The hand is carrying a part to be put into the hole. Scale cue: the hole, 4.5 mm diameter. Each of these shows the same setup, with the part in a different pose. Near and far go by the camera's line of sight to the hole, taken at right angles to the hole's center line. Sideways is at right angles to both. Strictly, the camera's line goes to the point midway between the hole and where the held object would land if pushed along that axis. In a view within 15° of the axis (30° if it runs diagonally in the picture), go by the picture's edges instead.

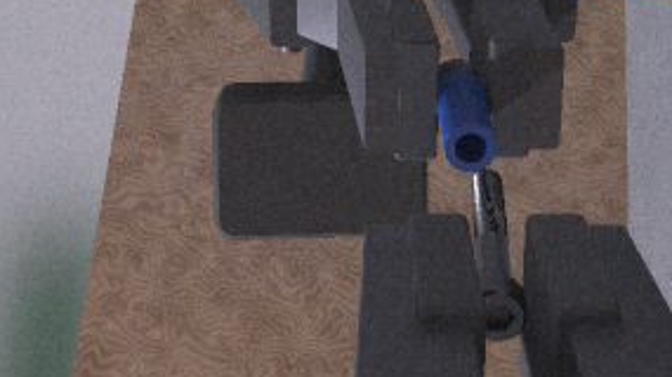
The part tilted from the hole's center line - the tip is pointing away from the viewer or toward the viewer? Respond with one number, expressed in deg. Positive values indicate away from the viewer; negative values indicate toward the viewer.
1

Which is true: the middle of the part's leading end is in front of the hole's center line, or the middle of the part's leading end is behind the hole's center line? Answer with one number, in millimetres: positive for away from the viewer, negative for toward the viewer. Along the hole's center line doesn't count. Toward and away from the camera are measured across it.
-0.9

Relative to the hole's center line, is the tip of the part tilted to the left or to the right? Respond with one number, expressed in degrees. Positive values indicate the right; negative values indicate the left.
4
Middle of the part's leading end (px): (486, 181)
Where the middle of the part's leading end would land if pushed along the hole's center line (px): (477, 140)

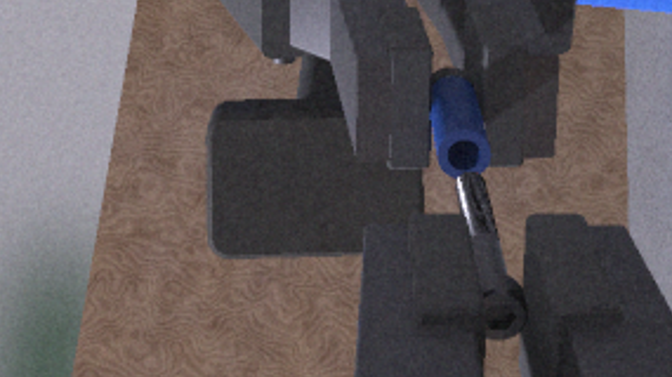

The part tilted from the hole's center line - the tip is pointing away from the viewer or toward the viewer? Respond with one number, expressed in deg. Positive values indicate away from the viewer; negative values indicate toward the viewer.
0

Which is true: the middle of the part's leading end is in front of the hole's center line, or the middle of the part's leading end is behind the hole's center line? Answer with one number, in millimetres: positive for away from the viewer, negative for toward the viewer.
0.0

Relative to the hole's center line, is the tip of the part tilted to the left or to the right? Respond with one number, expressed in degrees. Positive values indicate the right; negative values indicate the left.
0
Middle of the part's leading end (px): (470, 184)
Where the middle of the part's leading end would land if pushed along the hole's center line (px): (464, 155)

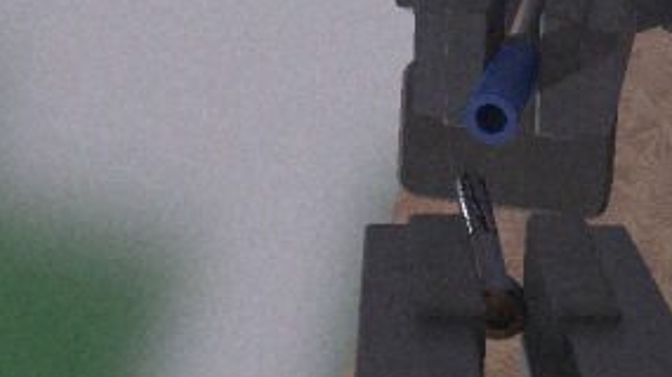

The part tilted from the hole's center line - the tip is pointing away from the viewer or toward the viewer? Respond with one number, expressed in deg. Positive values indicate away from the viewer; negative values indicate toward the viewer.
9

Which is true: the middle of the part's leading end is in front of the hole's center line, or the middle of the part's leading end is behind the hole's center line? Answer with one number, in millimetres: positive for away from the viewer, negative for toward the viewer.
2.8

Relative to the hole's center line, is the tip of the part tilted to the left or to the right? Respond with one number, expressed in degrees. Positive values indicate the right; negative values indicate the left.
-16
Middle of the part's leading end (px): (470, 184)
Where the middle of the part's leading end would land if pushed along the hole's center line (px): (491, 140)

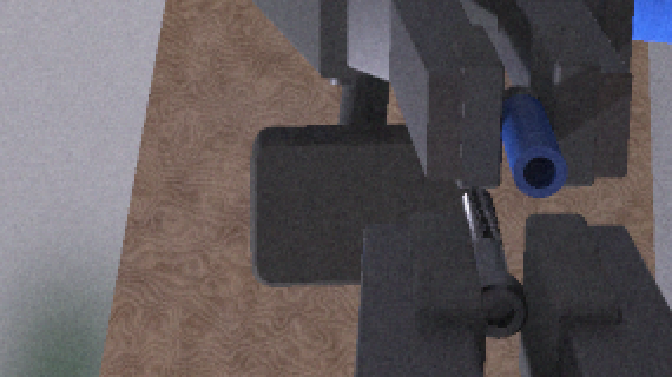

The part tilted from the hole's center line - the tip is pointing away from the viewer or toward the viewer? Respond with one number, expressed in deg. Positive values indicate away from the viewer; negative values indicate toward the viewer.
3

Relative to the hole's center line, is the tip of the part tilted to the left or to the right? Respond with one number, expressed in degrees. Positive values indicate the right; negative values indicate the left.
0
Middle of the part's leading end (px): (477, 200)
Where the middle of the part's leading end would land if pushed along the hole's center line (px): (472, 179)

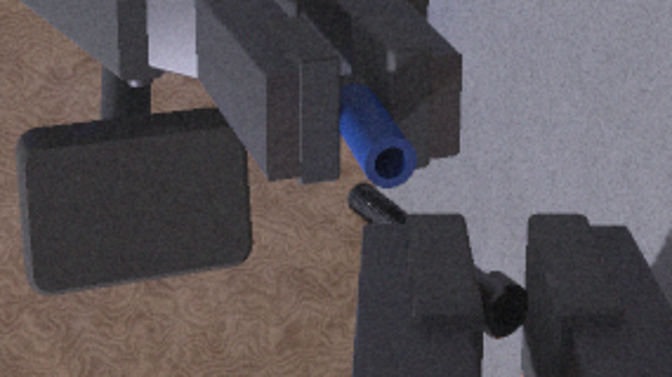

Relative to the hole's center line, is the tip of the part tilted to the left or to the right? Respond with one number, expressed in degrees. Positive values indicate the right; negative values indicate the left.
-16
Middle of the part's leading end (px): (360, 196)
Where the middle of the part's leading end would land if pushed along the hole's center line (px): (342, 166)

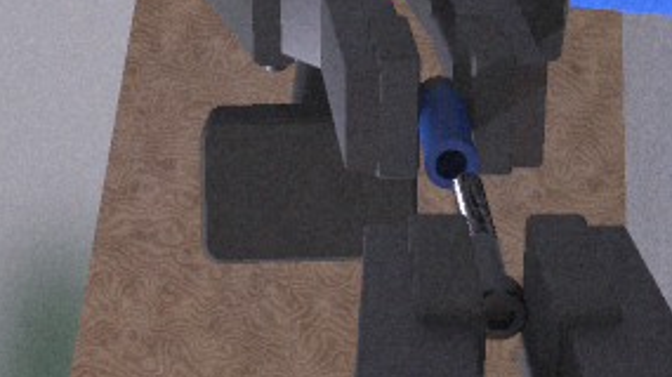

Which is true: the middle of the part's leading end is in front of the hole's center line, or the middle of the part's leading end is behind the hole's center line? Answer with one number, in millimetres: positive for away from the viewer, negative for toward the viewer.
-1.3

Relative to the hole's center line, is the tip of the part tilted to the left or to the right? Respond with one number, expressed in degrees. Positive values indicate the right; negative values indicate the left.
-1
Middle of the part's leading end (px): (467, 185)
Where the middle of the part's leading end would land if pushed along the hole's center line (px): (460, 154)

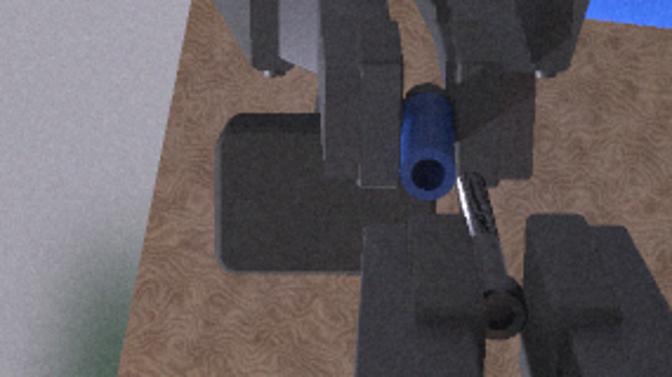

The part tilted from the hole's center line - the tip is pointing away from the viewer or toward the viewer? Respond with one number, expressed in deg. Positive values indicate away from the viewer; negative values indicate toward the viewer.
-1

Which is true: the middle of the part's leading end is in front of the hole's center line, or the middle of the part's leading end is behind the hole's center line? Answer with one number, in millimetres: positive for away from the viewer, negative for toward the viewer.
0.7

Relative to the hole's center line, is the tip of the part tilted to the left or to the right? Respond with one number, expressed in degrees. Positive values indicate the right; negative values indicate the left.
-3
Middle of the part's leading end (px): (470, 184)
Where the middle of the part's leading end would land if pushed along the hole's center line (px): (469, 178)

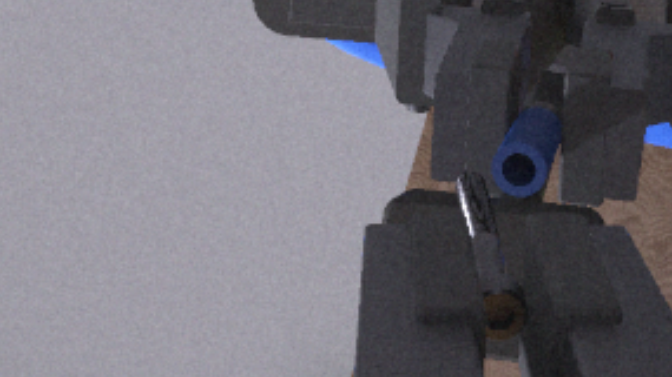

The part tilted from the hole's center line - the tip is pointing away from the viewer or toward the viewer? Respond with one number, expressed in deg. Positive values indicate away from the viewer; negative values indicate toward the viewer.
-1

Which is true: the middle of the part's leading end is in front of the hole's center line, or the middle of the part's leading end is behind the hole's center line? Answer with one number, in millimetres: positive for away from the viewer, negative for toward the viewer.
2.7

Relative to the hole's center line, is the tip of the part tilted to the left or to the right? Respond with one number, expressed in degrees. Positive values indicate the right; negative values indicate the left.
-18
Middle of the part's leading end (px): (470, 184)
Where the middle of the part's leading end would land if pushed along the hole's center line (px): (479, 169)
